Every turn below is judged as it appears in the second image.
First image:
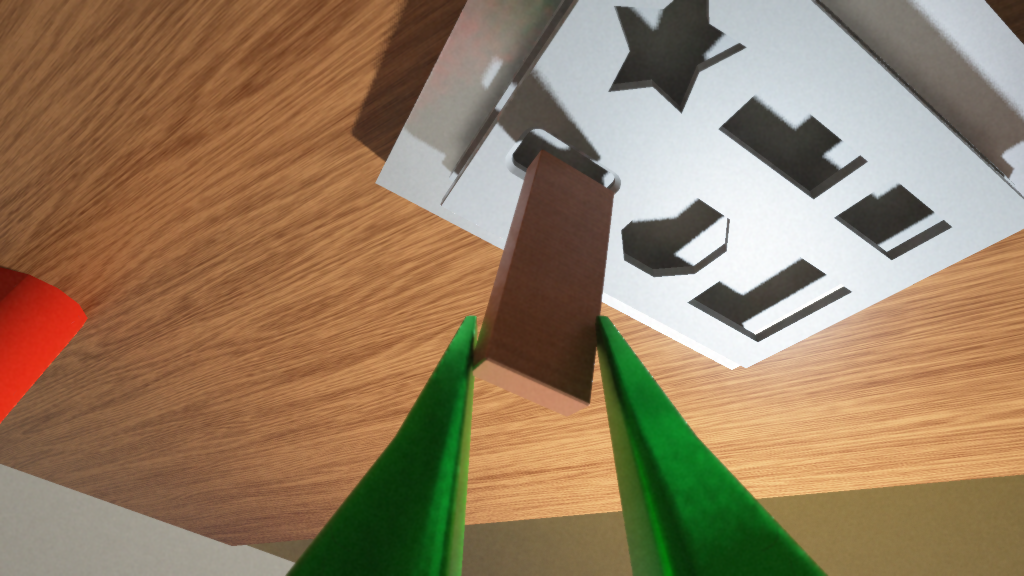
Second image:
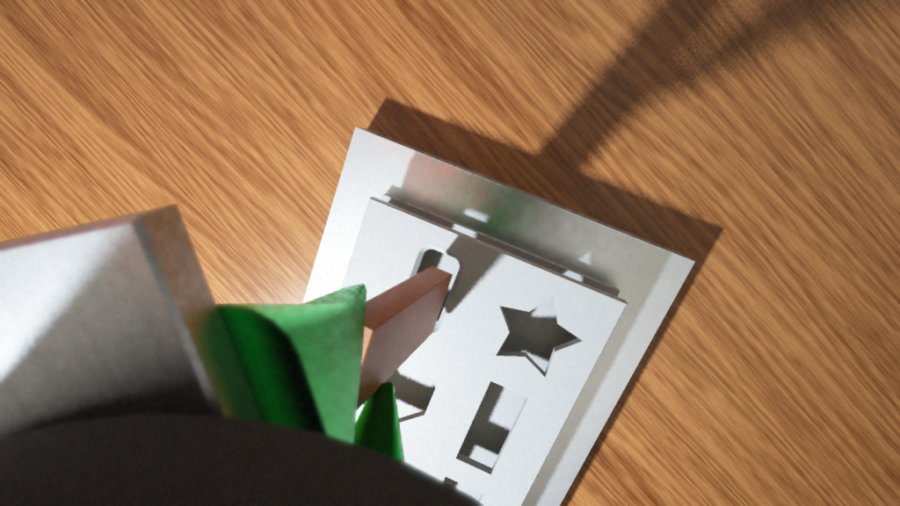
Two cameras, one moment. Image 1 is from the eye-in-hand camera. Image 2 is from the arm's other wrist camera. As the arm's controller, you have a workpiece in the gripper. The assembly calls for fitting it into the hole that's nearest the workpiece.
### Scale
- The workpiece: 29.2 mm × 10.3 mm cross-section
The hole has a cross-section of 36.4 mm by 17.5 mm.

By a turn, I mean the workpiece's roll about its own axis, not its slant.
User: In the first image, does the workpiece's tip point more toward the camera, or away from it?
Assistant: Away

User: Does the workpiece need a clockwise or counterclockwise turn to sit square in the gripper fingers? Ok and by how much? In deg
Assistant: Counterclockwise, 29 deg

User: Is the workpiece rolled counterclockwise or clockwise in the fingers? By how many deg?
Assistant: Clockwise, 29 deg
